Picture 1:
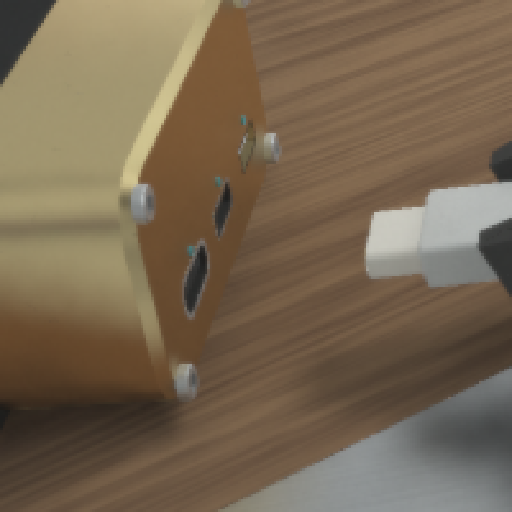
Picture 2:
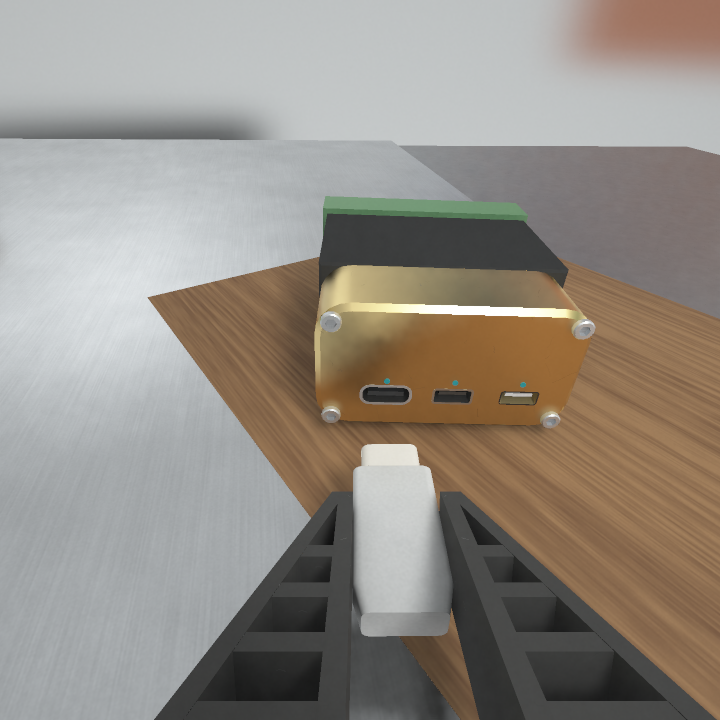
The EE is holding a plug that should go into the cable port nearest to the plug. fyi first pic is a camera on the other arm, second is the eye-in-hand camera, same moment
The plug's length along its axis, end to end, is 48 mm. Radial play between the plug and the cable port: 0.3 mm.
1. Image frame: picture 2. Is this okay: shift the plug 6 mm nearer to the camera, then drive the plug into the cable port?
No. That move goes the wrong way. Swing the plug's tail end 4.4° further from the camera, pivoting on its tip. Turn it 2.1° clockwise, as seen from its tail end. Shift the plug 6 mm further from the camera. Then guide it straight in.

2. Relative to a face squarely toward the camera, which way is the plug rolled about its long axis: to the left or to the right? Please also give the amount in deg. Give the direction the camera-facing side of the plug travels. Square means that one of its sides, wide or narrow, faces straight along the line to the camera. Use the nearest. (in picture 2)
5.9° right
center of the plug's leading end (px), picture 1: (372, 245)
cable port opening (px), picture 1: (196, 278)
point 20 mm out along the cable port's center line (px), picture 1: (307, 272)
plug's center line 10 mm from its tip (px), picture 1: (426, 239)
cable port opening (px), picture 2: (385, 394)
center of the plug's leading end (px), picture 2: (388, 451)
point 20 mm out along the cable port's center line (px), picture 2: (388, 435)
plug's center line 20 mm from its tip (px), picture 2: (394, 507)
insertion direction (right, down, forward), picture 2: [0.00, -0.57, 0.82]
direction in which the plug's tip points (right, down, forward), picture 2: [-0.01, -0.51, 0.86]
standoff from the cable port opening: 33 mm
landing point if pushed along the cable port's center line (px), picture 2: (383, 381)
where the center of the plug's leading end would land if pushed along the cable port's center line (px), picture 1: (188, 255)
